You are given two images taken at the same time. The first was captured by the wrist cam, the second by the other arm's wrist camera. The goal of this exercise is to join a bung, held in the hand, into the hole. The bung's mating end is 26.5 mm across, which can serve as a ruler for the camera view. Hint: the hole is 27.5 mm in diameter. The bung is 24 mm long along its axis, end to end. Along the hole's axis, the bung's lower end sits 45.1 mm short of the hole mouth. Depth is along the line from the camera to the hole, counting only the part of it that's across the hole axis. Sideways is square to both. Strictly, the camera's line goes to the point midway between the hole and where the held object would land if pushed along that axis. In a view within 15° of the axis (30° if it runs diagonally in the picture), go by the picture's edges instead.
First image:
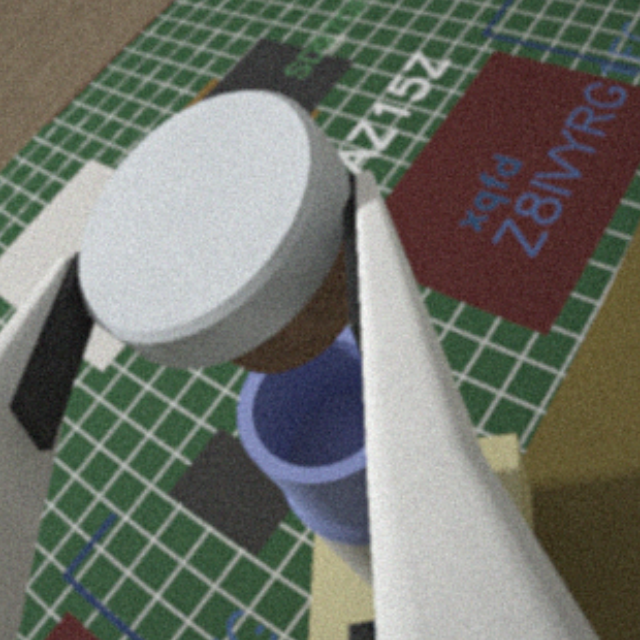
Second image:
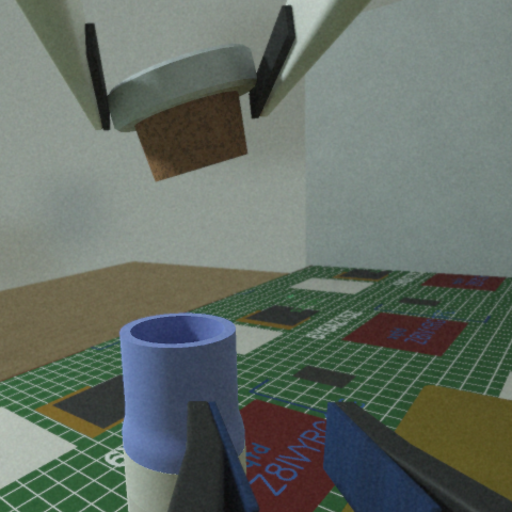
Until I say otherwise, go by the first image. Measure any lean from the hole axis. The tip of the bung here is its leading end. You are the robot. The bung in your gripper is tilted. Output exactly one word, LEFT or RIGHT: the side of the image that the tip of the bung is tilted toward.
RIGHT

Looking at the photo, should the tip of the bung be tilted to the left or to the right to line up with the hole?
To the left.

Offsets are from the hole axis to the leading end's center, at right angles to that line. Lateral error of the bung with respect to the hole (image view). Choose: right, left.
Right

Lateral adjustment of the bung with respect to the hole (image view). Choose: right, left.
Left

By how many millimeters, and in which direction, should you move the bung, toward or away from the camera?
10 mm away from the camera

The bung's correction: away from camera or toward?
Away from the camera.
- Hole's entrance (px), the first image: [319, 401]
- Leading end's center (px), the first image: [286, 295]
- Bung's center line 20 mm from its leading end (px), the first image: [205, 221]
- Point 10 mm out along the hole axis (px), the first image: [303, 377]
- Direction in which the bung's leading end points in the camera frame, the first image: [0.48, 0.59, 0.65]
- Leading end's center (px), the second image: [200, 168]
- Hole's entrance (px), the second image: [176, 328]
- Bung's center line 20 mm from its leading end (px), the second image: [180, 90]
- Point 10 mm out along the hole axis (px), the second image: [174, 295]
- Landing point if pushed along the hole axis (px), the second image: [208, 334]
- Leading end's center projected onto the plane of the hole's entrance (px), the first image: [366, 426]

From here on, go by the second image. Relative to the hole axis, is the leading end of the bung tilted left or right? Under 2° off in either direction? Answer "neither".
Right

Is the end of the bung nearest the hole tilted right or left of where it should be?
right

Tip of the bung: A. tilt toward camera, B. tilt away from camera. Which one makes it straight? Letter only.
A

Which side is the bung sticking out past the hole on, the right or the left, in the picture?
right

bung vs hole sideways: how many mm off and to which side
9 mm, right
